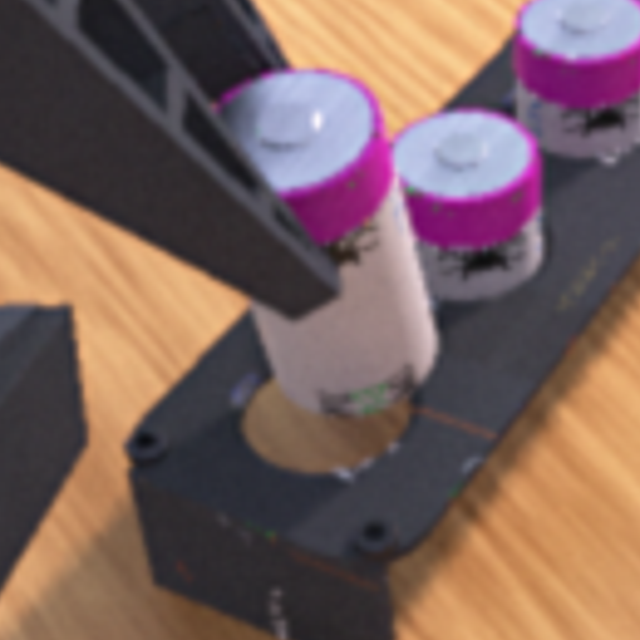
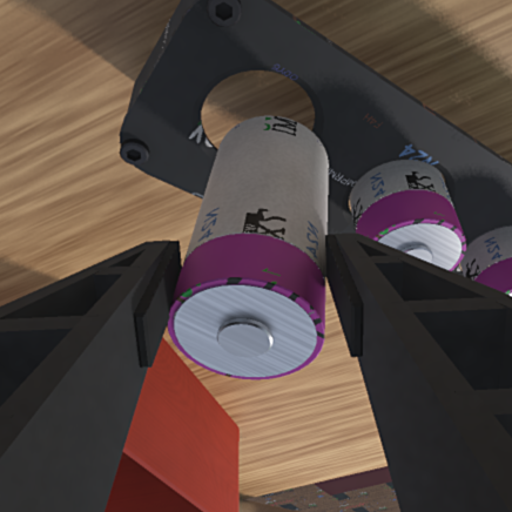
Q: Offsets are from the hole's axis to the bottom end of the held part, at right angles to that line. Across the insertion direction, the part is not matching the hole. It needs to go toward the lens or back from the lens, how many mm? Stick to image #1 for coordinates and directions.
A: Toward the lens, 3 mm.
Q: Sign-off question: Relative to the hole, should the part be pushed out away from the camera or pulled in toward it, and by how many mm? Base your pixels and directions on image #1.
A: In toward the camera, 3 mm
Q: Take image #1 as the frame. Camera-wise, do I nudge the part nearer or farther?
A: nearer
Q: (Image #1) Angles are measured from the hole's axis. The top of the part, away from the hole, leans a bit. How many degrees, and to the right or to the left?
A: 6.2° to the left
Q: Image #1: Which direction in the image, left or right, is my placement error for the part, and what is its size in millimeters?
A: Right, 6 mm
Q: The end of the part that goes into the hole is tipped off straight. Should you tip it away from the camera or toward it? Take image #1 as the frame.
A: toward
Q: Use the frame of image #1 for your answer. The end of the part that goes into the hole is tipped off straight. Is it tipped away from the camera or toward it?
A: away
